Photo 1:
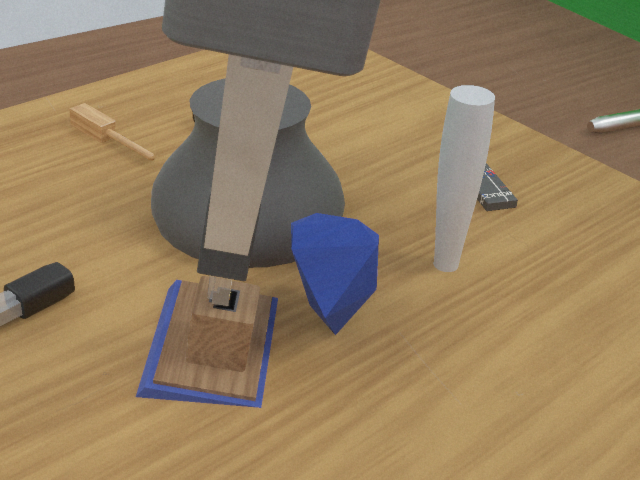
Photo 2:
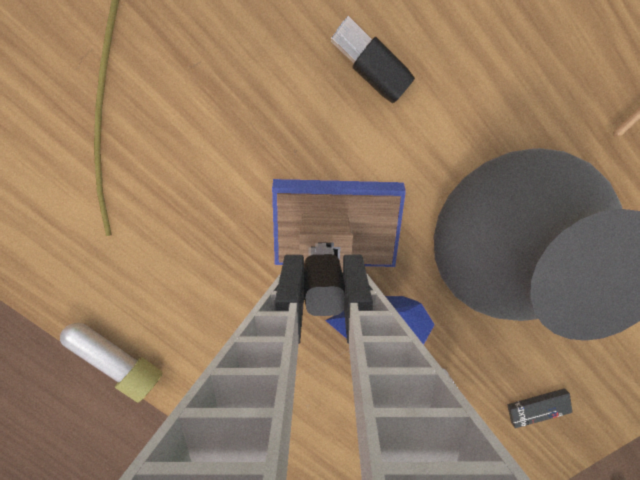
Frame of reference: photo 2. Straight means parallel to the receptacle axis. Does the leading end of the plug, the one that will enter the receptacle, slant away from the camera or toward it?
away
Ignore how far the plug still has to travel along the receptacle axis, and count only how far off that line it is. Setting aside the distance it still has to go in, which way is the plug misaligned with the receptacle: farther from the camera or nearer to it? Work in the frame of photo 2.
Nearer
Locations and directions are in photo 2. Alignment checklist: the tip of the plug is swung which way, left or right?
left
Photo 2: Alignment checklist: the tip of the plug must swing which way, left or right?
right
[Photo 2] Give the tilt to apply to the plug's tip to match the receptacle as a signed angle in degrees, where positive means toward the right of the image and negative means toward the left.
+1.7°
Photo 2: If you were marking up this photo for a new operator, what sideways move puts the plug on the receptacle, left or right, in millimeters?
Right, 2.3 mm
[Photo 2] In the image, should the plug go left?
No
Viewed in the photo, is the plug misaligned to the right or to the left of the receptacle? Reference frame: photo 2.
Left
